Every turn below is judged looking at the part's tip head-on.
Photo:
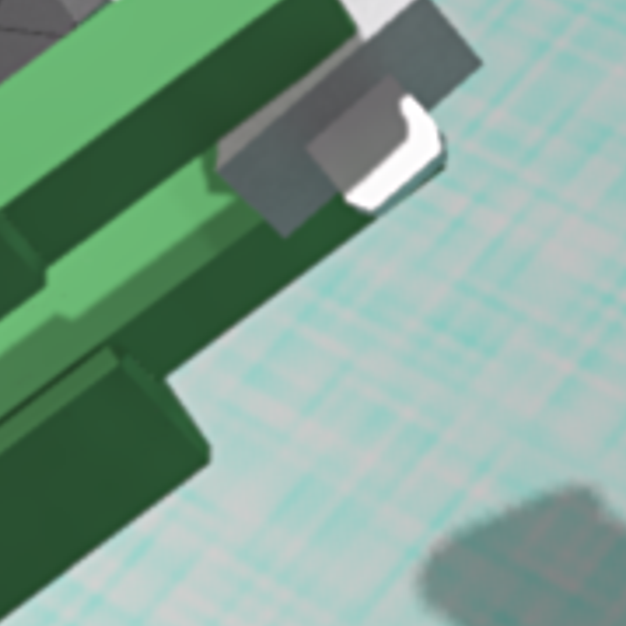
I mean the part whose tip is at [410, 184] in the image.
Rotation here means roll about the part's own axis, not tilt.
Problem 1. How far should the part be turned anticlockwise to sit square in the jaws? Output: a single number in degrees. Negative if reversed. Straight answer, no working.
-5
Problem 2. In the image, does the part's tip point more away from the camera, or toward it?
toward
